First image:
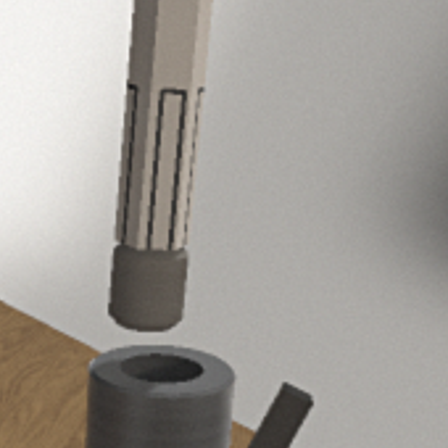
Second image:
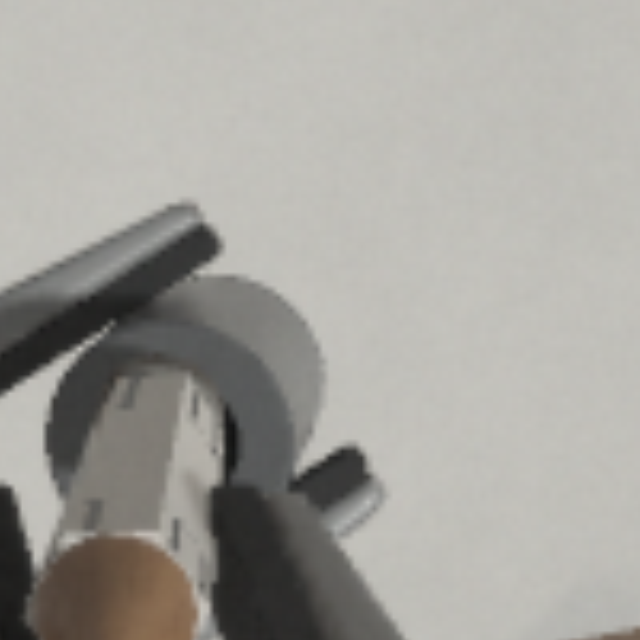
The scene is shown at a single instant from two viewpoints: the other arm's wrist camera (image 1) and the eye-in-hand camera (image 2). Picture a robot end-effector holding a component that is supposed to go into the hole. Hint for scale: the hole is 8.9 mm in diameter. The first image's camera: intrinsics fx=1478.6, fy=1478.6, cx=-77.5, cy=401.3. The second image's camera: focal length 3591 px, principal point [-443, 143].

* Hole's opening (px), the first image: [161, 368]
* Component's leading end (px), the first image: [144, 324]
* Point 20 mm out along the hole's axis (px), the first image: [173, 182]
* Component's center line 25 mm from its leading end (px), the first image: [165, 84]
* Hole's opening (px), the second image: [168, 442]
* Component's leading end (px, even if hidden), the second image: [160, 415]
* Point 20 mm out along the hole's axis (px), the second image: [135, 486]
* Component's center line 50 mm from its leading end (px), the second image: [132, 539]
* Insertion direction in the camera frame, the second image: [0.26, -0.04, 0.97]
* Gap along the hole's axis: 0.0044 m
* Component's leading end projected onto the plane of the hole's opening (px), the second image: [167, 407]
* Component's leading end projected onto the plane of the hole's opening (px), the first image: [142, 364]

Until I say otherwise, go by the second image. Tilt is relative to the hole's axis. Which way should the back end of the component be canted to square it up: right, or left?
It should be canted left.

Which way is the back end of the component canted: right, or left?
It's canted right.

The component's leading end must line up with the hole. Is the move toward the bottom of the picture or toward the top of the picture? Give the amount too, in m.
Down, 0.0022 m

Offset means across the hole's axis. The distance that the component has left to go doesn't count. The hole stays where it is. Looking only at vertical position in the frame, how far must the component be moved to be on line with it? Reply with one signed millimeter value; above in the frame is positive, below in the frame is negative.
-2.2 mm

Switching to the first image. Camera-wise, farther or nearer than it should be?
Farther

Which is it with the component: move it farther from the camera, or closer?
Move it closer to the camera, 0.9 mm.
